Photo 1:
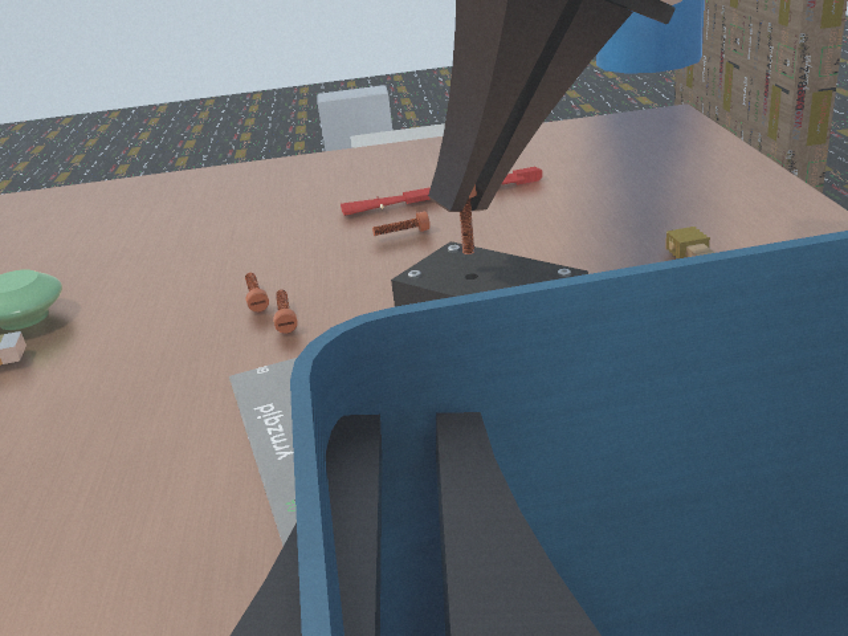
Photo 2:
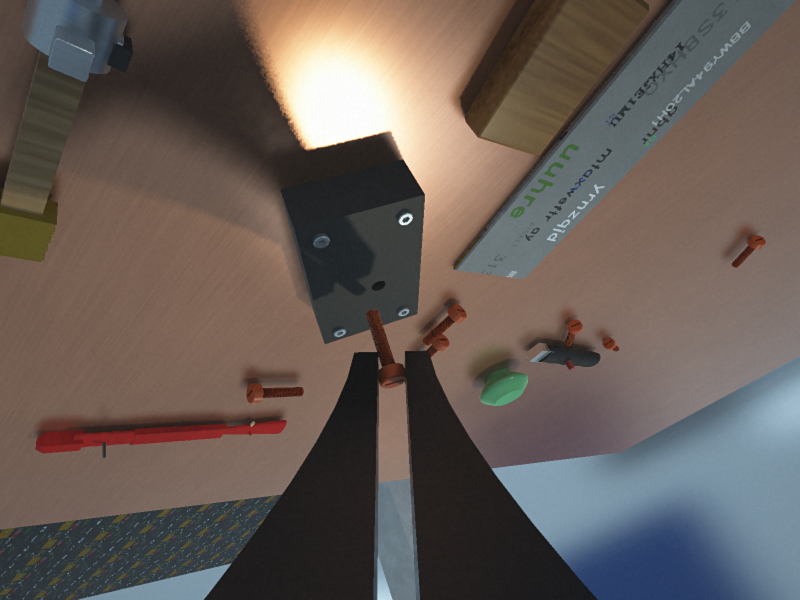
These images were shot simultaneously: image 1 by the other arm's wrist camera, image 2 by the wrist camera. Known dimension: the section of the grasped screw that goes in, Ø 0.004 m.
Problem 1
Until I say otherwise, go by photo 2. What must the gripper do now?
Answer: Tilt the grasped screw's tail end 5° to the right and 2° toward the viewer, pivoting on its tip. Move the grasped screw 5 mm to the right and 3 mm toward the viewer. Then slide it straight in.

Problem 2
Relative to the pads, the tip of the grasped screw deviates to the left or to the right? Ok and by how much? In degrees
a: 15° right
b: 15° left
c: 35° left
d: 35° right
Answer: b

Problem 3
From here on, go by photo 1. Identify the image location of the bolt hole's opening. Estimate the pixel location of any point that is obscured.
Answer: (471, 276)

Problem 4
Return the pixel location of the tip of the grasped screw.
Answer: (468, 252)

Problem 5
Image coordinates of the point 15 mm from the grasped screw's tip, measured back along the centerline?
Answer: (465, 207)

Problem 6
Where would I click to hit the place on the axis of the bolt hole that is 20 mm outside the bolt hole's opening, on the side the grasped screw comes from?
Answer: (466, 218)

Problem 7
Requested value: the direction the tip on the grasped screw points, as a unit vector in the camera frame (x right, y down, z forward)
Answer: [0.10, 0.91, 0.40]

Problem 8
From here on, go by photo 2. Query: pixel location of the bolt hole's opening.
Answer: (378, 285)

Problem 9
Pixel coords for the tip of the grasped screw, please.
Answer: (371, 312)

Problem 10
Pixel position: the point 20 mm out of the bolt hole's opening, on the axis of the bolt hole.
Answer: (403, 340)

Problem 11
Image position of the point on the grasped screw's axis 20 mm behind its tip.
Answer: (391, 373)

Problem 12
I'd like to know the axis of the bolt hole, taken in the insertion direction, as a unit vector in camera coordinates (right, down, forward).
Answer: [-0.36, -0.76, 0.53]

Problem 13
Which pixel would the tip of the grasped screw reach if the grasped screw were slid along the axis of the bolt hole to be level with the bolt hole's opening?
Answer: (365, 297)

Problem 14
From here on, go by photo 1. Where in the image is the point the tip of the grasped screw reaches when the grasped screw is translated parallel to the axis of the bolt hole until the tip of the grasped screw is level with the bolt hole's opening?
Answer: (470, 269)

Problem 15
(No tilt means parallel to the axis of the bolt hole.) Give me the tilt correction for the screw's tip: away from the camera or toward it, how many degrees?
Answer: Away from the camera, 5°

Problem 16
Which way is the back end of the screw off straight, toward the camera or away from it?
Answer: Away from the camera, by 5°.
